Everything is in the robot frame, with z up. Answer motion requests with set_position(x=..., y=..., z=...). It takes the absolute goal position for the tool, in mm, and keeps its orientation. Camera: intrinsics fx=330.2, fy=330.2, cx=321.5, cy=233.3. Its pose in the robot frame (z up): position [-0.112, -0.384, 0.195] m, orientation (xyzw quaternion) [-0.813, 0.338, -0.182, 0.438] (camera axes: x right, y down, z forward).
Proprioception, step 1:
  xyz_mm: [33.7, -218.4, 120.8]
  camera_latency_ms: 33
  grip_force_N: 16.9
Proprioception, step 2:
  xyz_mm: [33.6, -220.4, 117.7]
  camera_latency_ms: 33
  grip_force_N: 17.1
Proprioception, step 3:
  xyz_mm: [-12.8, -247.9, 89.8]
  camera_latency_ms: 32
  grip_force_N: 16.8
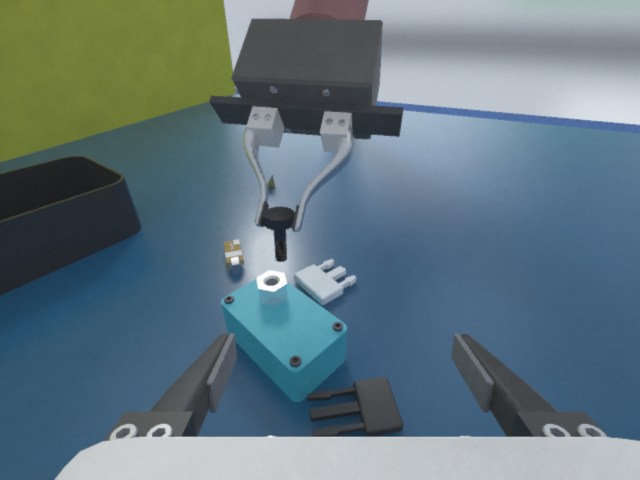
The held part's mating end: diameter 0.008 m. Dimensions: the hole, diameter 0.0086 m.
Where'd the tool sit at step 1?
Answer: [33.7, -218.4, 120.8]

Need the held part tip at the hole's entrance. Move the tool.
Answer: set_position(x=-17.7, y=-241.4, z=70.3)

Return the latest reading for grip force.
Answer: 16.8 N

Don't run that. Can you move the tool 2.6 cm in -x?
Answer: set_position(x=-38.8, y=-247.9, z=89.8)
